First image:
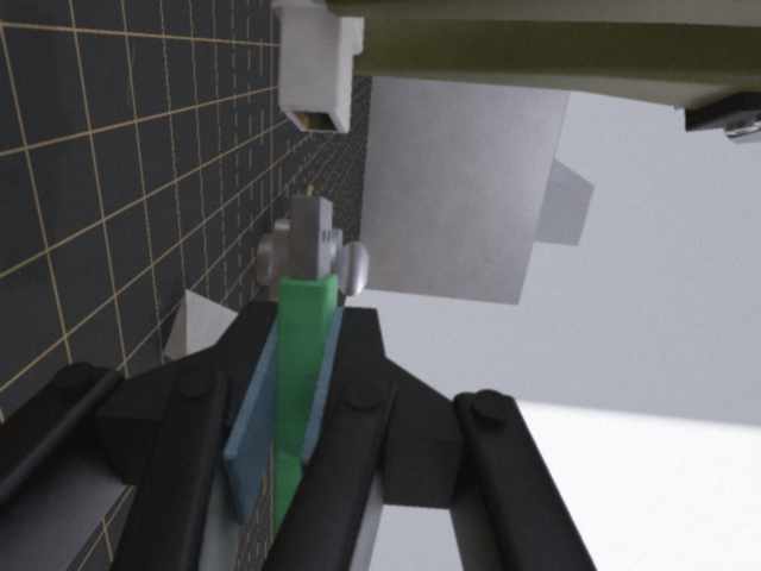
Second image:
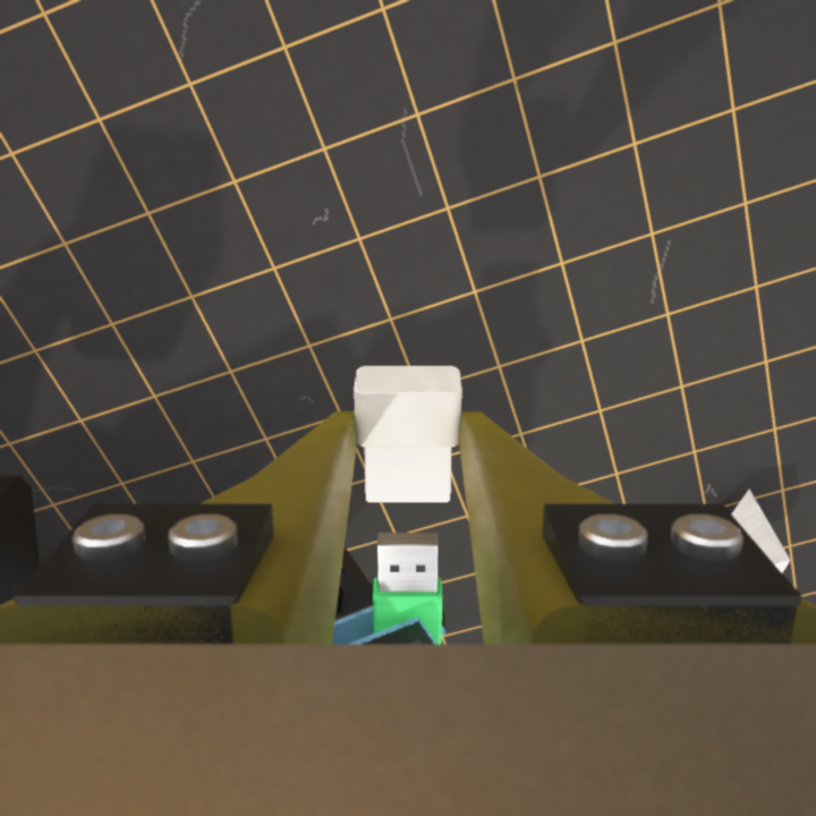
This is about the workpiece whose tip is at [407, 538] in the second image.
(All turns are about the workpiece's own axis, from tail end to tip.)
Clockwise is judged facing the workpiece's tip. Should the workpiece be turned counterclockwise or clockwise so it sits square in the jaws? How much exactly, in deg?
0°
